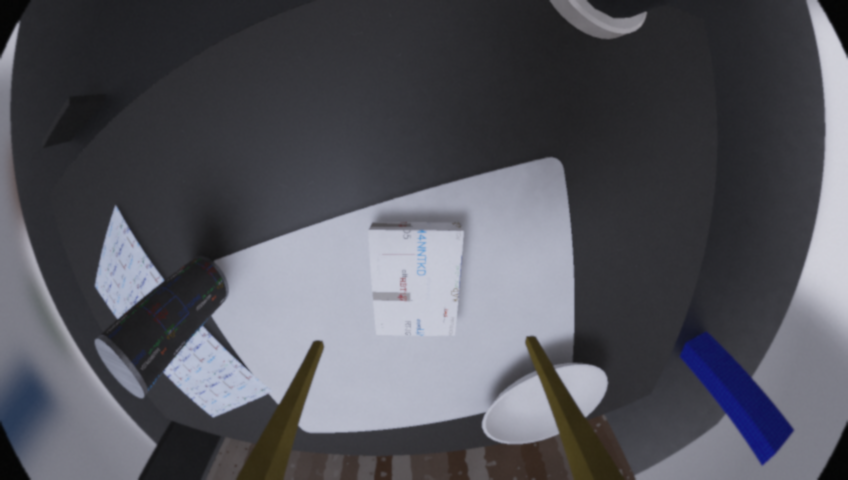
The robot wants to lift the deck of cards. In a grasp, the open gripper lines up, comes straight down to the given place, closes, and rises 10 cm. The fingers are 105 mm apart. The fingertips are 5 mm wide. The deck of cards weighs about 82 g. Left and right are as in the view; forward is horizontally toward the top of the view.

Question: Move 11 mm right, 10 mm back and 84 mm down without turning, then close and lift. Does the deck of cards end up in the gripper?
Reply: Yes.
